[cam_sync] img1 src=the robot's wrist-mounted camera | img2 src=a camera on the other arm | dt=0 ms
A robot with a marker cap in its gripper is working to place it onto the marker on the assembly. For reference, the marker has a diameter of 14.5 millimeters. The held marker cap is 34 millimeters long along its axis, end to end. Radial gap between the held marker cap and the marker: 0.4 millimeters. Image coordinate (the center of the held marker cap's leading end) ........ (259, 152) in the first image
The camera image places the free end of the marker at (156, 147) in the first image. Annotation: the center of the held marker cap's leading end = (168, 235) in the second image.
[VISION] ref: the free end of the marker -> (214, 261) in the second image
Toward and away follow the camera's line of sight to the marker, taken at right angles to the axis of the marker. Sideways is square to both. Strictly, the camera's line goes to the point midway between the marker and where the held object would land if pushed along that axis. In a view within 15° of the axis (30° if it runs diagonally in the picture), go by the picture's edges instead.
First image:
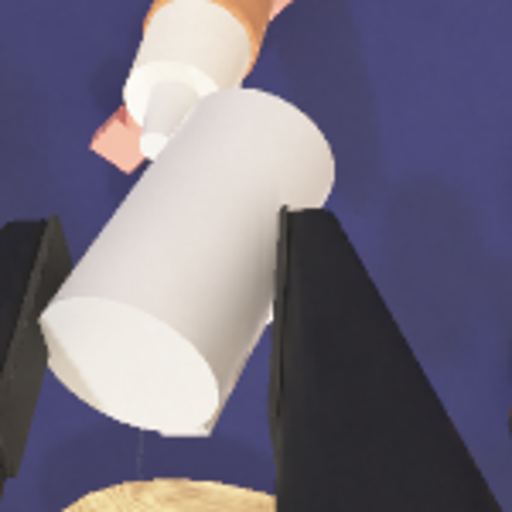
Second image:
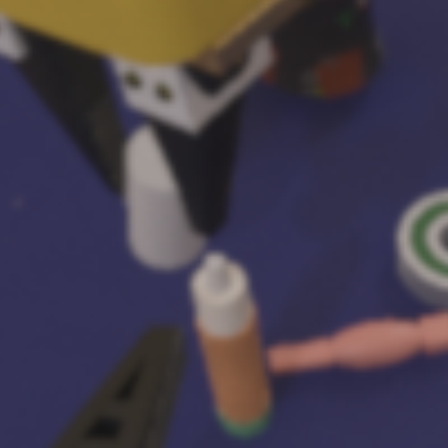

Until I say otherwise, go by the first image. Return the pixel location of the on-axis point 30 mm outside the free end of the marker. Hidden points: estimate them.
(82, 326)

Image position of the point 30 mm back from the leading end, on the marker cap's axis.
(147, 334)

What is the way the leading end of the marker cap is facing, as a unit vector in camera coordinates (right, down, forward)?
[0.27, -0.64, 0.72]

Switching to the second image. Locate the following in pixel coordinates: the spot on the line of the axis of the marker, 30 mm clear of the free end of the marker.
(199, 181)

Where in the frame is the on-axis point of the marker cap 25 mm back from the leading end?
(168, 179)

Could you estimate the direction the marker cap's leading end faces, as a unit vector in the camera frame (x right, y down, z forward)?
[-0.20, 0.38, 0.90]

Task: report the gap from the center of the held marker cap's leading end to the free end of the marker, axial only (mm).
2.6 mm

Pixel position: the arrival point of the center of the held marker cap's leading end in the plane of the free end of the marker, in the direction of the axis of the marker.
(169, 242)

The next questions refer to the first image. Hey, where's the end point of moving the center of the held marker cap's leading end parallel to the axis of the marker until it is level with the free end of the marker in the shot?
(263, 139)

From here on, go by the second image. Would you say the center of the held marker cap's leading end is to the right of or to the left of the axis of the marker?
left

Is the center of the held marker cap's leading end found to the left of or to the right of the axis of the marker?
left

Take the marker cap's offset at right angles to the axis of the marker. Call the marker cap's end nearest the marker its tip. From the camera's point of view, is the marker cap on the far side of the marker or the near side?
The far side

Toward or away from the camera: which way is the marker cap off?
Away from the camera

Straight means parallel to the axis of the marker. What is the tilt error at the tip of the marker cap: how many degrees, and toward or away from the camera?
9° away from the camera

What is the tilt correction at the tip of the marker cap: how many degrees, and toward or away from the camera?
9° toward the camera

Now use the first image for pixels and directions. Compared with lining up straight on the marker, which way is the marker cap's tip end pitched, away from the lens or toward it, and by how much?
Toward the lens, 5°

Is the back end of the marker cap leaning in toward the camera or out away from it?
away

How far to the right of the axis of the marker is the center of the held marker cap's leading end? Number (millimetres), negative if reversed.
11.7

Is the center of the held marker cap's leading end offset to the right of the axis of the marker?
yes
